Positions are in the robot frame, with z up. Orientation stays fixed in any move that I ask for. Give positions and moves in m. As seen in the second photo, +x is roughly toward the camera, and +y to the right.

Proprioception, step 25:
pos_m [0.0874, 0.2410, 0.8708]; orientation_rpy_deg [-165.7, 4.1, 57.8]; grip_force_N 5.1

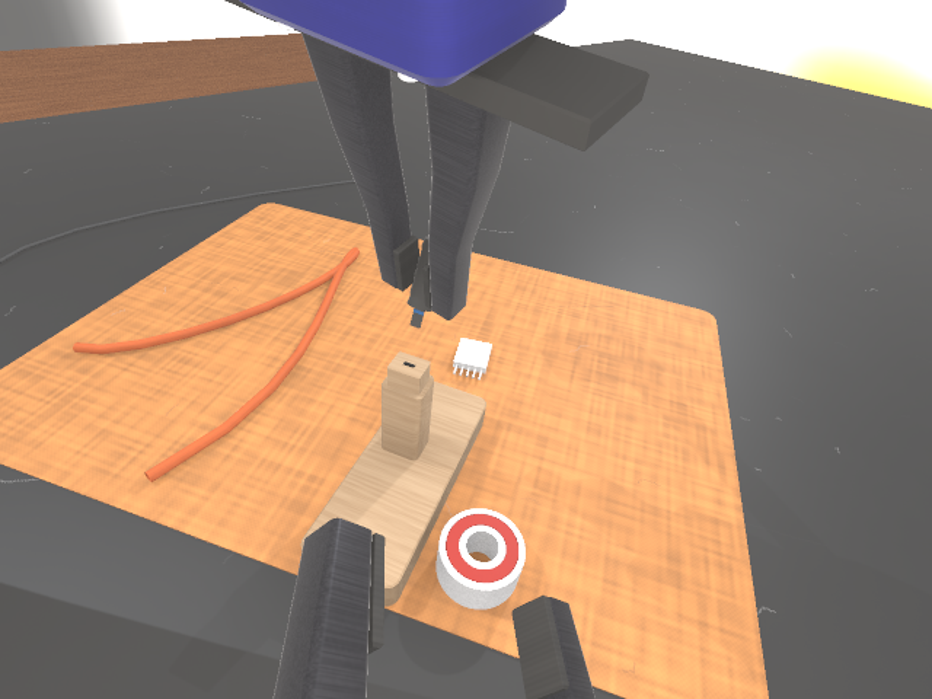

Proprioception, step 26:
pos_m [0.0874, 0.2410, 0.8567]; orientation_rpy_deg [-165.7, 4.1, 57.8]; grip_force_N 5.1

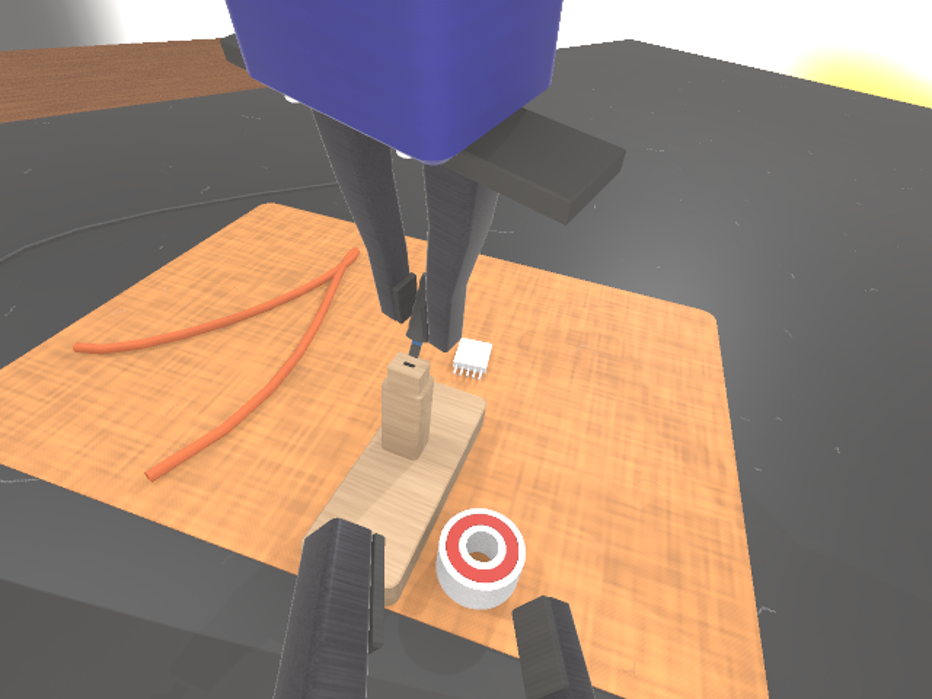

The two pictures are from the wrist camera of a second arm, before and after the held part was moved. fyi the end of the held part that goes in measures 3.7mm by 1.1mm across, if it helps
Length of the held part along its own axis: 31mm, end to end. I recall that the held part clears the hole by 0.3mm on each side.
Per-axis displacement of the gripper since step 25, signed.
[0.0000, 0.0000, -0.0141]

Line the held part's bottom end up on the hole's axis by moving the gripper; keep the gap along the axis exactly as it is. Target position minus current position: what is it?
[-0.0003, -0.0014, 0.0000]

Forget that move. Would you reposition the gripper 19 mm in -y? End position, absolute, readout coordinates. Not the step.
[0.0874, 0.2220, 0.8567]
